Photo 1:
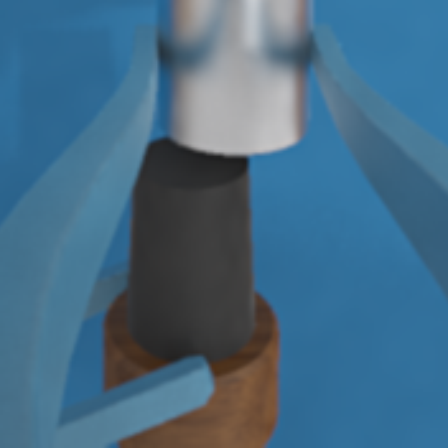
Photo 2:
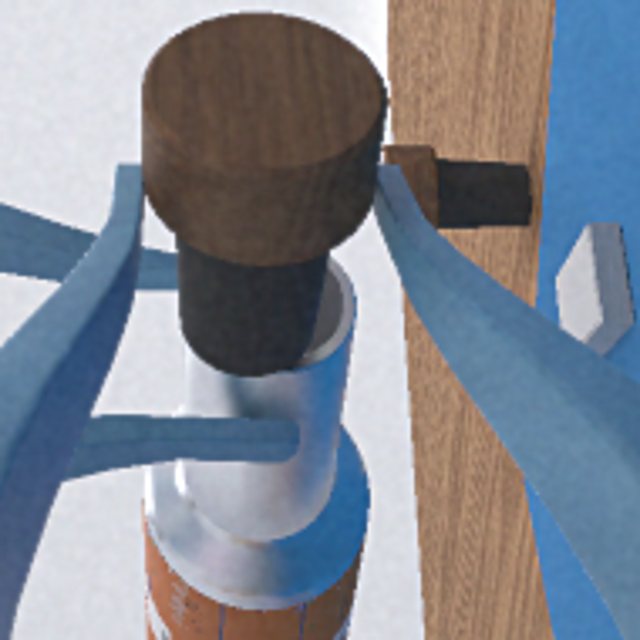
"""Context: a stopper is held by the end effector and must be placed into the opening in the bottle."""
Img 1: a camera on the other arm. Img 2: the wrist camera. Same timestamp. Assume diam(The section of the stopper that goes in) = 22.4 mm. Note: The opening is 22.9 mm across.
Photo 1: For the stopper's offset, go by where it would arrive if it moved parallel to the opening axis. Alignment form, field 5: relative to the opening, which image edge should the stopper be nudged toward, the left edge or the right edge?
Right edge
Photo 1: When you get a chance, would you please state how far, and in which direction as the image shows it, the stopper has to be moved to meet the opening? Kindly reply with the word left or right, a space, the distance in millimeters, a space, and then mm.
right 7.3 mm
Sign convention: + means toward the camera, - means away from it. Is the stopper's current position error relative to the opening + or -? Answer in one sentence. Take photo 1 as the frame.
The error is +.
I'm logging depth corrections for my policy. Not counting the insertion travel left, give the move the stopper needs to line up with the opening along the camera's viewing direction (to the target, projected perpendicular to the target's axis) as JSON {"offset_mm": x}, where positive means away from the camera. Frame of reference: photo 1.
{"offset_mm": 4.8}
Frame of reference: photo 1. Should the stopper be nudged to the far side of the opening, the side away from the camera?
Yes
